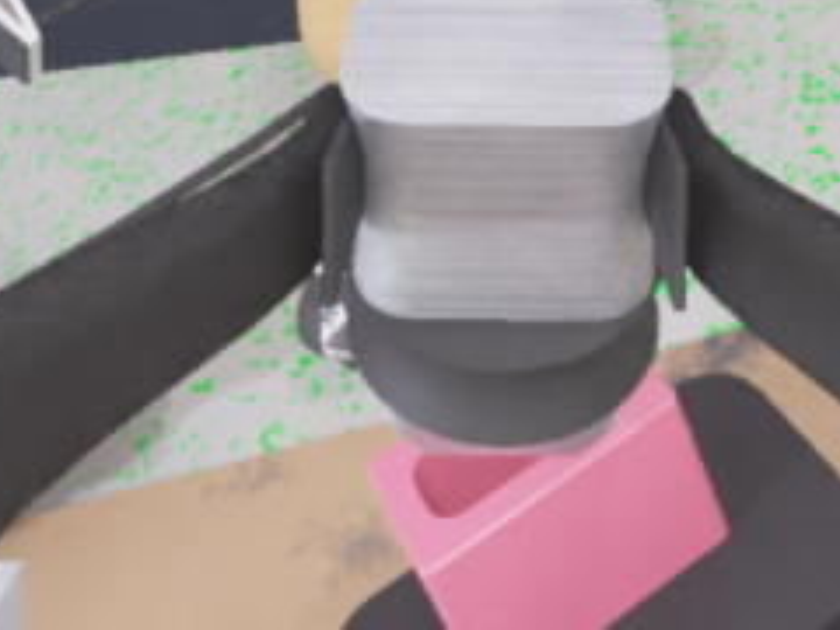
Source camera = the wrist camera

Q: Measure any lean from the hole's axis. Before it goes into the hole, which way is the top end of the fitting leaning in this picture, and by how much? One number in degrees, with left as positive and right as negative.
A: -15.1°
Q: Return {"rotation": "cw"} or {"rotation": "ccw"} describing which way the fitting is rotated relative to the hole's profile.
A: {"rotation": "cw"}
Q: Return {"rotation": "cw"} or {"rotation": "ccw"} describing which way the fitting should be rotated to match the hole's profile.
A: {"rotation": "ccw"}
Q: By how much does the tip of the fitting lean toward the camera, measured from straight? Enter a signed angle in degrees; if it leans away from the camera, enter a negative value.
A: -14.9°
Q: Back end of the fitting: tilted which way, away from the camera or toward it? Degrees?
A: Toward the camera, 14.9°
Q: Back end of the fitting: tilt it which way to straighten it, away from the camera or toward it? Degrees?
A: Away from the camera, 14.9°
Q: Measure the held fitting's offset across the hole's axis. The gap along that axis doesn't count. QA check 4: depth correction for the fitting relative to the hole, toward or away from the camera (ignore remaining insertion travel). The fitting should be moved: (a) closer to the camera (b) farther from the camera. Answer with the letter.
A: b
